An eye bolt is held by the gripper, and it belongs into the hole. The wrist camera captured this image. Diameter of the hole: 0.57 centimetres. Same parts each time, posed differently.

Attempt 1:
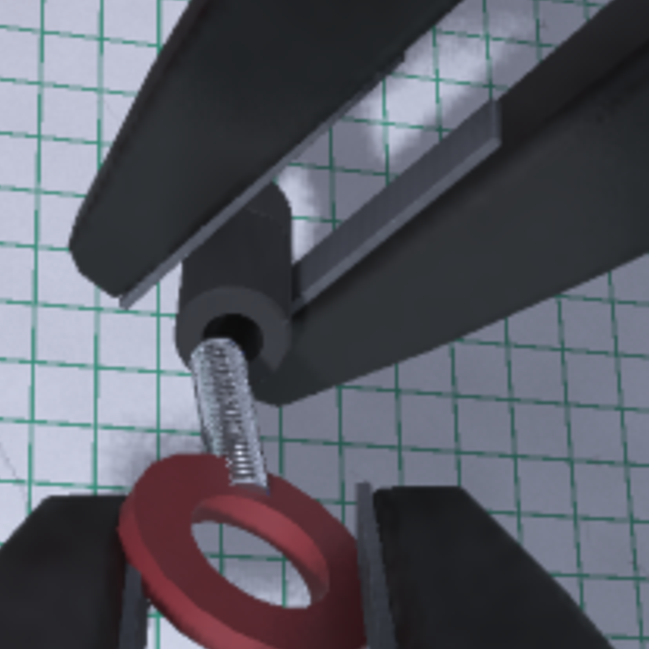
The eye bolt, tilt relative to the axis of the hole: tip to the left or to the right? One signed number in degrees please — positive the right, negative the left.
-8

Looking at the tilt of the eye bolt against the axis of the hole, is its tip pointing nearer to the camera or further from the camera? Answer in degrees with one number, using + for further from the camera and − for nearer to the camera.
-2

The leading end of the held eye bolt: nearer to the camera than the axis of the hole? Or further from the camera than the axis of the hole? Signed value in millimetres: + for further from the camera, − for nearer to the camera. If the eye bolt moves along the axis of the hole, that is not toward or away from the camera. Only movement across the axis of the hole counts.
+0.2

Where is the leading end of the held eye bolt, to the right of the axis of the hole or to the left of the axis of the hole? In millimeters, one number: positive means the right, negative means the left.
-1.3
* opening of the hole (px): (232, 340)
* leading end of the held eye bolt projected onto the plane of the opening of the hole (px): (218, 340)
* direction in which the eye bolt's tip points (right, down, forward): [-0.09, -0.66, 0.75]
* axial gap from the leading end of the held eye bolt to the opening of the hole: 3.2 mm

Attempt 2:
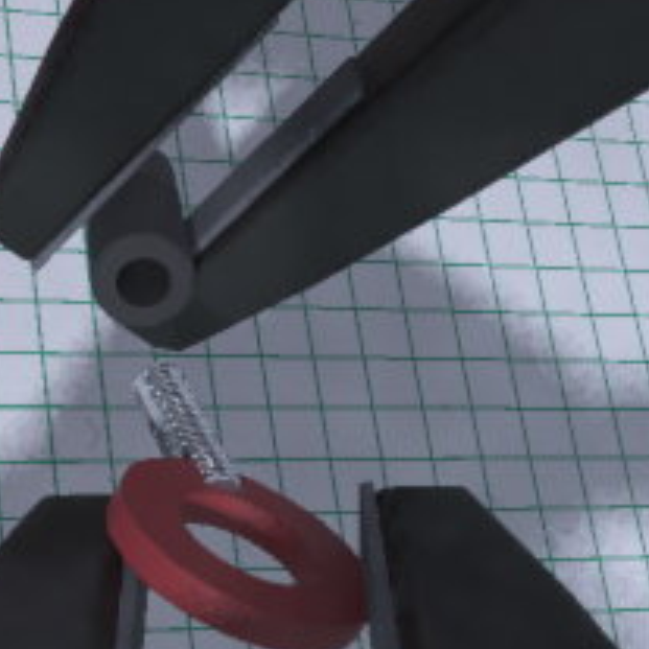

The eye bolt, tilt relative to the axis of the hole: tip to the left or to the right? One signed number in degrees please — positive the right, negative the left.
-9

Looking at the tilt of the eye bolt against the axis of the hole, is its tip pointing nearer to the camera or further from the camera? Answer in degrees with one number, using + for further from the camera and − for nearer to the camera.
+1

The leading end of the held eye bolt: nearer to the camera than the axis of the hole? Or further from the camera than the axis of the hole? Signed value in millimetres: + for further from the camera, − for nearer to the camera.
-1.5
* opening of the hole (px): (143, 283)
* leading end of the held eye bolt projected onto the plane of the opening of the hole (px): (142, 269)
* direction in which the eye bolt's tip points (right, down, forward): [-0.25, -0.55, 0.80]
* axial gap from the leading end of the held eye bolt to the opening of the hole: 22.4 mm
